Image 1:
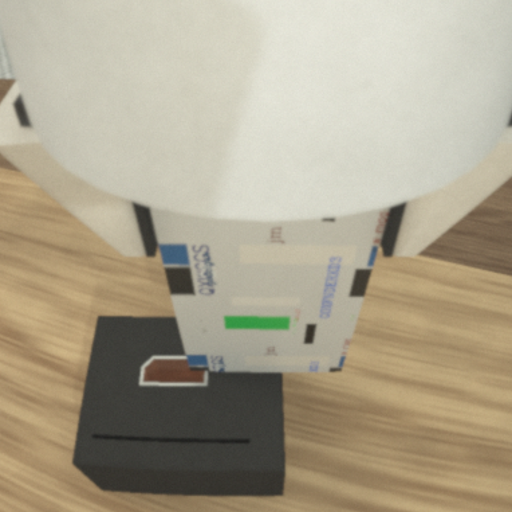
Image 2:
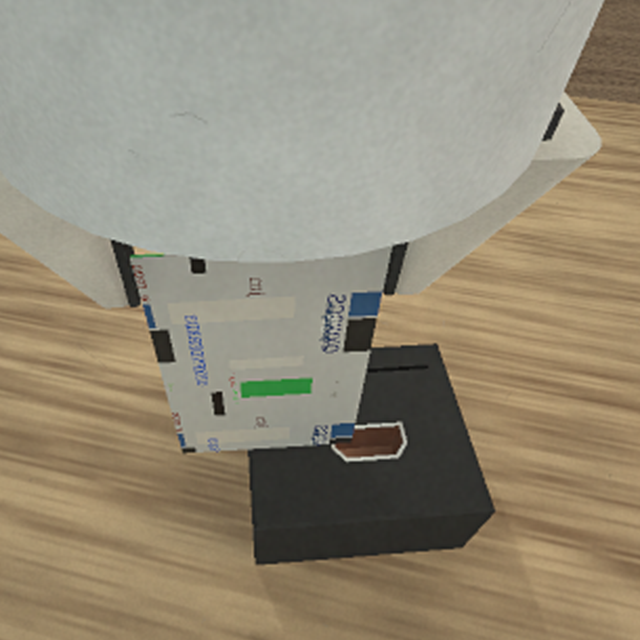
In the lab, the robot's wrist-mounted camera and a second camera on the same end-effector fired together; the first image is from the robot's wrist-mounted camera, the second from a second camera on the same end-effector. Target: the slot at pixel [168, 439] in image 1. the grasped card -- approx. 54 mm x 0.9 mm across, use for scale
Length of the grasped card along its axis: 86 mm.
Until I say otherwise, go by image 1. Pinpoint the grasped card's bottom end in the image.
(265, 371)

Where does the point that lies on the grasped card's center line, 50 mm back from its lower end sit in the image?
(267, 293)

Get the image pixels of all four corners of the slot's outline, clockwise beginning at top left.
(94, 434), (247, 438), (247, 443), (93, 438)

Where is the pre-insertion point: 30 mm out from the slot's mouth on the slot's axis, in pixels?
(150, 404)

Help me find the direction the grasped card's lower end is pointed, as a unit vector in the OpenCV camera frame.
[-0.02, 0.63, 0.78]

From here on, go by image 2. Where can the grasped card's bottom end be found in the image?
(267, 447)

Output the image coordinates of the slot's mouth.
(353, 371)

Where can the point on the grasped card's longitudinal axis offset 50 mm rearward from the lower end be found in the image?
(264, 353)

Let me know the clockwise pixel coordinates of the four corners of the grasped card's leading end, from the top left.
(187, 450), (346, 440), (346, 443), (187, 453)

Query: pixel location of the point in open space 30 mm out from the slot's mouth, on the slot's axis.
(365, 319)

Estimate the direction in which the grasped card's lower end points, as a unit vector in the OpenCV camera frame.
[0.02, 0.68, 0.73]

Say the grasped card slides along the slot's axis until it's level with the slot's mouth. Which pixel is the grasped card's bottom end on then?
(267, 447)

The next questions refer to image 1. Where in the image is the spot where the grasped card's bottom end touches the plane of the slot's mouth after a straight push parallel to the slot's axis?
(265, 371)

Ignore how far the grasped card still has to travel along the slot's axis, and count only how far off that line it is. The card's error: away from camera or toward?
Away from the camera.

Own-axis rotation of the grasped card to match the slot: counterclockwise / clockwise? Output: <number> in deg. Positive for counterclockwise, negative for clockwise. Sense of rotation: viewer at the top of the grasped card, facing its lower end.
1

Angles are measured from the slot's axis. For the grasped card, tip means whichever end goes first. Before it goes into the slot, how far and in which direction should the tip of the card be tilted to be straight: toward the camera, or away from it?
2° toward the camera

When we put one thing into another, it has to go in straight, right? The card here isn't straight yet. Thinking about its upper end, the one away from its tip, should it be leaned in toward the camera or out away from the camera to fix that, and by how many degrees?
Out away from the camera, 2 degrees.

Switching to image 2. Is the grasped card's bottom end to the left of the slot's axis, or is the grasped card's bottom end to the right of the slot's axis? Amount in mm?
Left, 25 mm

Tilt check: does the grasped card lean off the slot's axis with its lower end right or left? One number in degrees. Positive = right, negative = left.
1

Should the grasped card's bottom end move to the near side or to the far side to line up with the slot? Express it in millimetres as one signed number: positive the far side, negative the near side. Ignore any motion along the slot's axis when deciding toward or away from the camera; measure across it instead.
34

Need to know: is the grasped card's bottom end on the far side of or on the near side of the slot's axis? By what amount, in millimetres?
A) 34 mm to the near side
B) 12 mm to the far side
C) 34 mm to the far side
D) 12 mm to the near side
A
